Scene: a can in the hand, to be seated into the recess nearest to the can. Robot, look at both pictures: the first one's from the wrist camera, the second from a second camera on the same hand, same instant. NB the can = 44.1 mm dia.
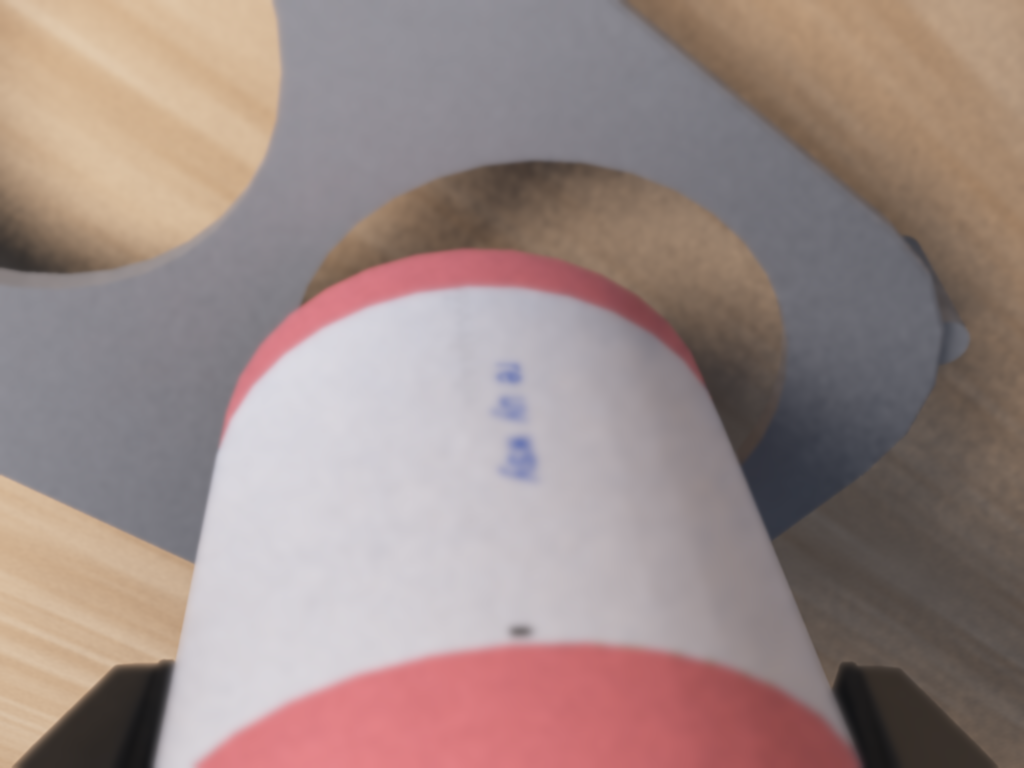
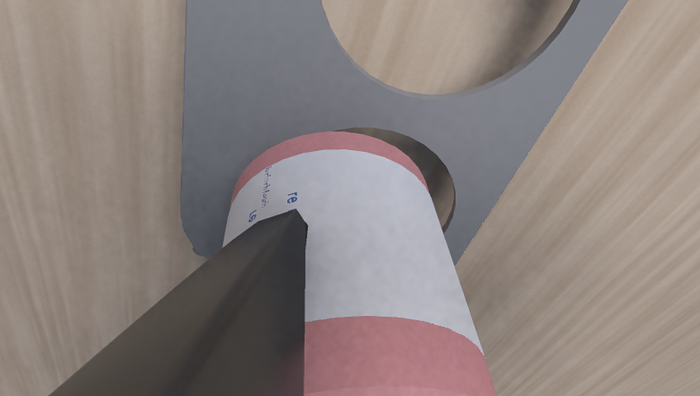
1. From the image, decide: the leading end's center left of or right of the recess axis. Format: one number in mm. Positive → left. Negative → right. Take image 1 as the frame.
6
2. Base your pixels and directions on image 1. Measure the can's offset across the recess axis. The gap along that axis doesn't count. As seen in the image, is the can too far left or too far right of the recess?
Too far left
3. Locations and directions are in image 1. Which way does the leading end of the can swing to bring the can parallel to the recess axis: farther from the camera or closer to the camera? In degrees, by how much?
3° closer
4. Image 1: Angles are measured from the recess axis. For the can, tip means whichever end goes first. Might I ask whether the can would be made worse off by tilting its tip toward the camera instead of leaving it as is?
No
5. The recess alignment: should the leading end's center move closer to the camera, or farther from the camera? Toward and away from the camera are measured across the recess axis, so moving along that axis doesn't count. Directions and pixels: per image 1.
closer
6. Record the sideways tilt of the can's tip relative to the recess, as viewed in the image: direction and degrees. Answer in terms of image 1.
Left, 5°
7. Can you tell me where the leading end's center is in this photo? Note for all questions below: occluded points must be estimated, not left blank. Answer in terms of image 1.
(470, 449)
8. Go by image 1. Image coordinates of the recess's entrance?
(538, 383)
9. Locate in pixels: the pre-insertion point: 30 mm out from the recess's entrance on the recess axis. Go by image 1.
(545, 652)
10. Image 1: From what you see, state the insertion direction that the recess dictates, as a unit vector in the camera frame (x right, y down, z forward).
[0.00, -0.63, 0.78]
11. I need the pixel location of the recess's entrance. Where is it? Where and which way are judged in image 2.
(361, 209)
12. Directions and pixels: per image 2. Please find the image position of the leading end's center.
(331, 207)
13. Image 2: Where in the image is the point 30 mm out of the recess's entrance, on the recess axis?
(364, 315)
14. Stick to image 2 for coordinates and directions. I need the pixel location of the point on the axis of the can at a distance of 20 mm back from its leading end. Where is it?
(336, 278)
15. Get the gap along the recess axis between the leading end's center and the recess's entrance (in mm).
4
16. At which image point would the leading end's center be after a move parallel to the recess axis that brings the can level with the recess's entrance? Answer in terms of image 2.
(331, 197)
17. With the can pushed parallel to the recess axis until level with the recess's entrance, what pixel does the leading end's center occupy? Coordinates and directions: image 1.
(471, 424)
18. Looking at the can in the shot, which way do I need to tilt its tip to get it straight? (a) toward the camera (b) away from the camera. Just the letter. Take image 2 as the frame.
b
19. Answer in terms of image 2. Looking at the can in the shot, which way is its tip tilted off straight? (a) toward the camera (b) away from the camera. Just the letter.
a
